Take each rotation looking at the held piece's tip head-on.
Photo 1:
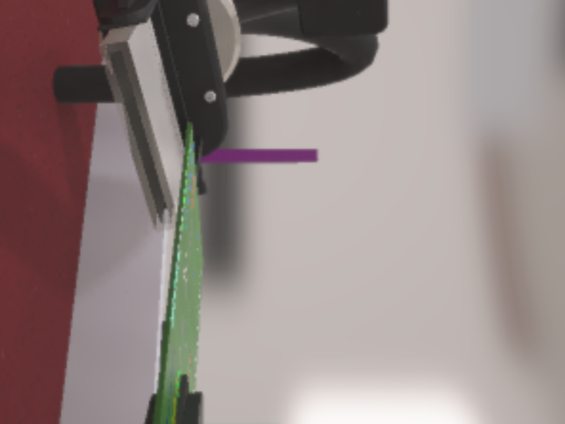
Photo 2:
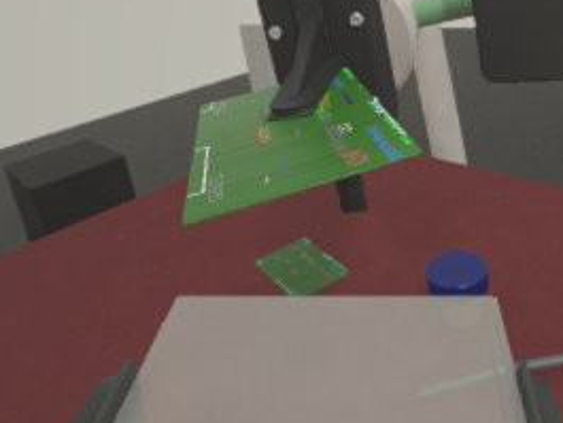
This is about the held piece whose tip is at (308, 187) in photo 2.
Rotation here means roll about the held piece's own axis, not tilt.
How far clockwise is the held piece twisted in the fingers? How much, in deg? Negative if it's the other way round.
0
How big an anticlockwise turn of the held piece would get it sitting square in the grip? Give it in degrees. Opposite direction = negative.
0
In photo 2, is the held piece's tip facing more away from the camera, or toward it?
Toward
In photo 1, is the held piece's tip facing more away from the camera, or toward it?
Away
